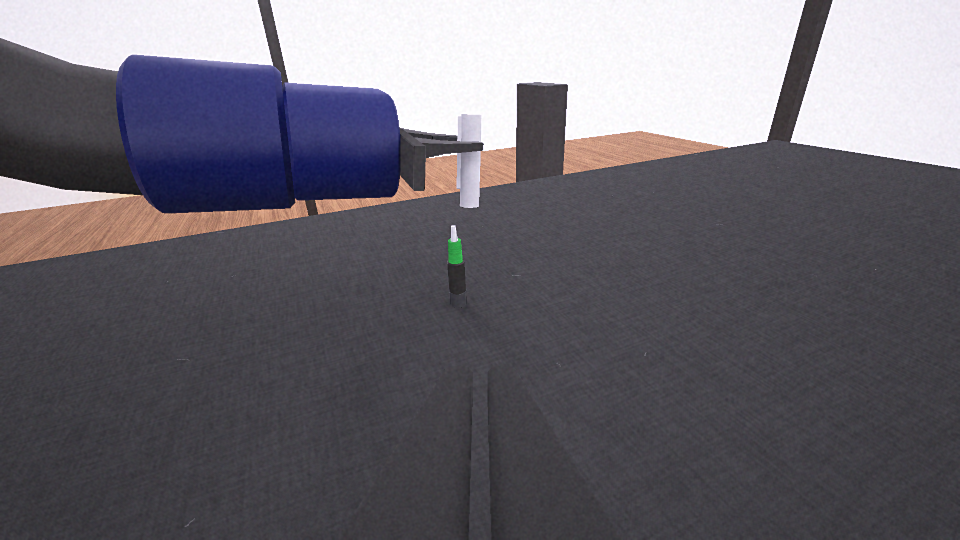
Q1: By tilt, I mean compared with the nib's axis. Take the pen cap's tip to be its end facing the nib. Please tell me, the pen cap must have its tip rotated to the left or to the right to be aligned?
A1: To the right.

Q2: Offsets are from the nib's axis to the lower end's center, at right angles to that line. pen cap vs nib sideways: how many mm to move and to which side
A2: 11.6 mm, left

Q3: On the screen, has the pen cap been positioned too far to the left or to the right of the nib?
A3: It has been positioned too far to the right.

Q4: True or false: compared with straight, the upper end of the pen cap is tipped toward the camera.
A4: False

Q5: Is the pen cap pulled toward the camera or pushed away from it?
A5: pushed

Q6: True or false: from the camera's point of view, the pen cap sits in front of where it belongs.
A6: False

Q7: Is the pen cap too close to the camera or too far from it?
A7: Too far
